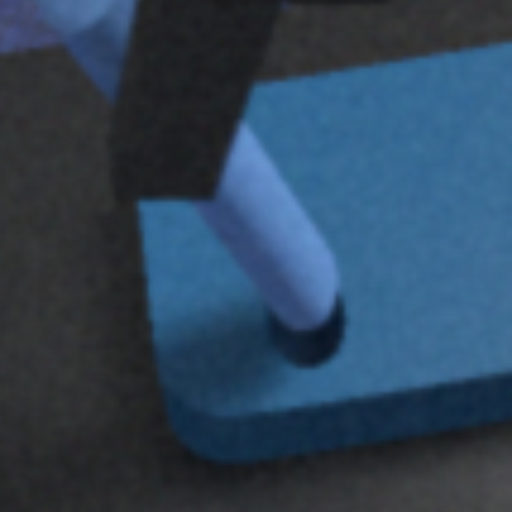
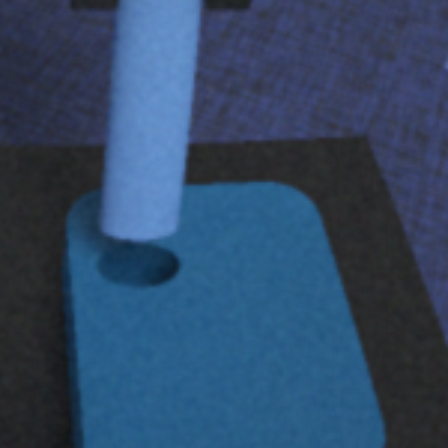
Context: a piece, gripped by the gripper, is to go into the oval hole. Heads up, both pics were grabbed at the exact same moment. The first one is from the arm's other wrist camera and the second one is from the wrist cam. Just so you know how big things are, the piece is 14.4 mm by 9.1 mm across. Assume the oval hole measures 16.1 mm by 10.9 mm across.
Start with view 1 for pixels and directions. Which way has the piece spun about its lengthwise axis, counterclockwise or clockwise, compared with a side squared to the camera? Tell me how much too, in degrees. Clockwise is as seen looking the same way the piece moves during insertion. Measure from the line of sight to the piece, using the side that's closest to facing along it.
22 degrees clockwise
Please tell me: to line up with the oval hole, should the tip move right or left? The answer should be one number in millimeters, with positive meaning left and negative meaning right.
0.1
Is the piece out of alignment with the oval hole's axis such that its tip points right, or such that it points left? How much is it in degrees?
18 degrees right
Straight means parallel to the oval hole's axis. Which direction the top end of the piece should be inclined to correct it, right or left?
It should be inclined to the right.
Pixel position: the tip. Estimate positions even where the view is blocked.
(304, 283)
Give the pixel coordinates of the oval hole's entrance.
(304, 315)
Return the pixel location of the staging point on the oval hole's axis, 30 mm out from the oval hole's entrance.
(299, 187)
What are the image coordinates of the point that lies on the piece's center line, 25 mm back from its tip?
(233, 185)
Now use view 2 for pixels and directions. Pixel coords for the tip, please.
(138, 230)
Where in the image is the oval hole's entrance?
(138, 265)
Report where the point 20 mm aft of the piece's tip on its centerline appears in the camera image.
(147, 133)
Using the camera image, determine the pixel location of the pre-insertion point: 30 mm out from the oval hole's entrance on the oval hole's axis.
(160, 157)
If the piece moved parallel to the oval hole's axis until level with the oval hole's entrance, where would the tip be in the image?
(131, 265)
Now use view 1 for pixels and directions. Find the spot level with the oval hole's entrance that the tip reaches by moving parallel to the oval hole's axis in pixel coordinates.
(305, 324)
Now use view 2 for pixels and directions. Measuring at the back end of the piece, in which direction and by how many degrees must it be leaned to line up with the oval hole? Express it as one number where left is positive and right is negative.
-4°
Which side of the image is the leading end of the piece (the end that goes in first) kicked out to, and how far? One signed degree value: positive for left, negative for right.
-4°
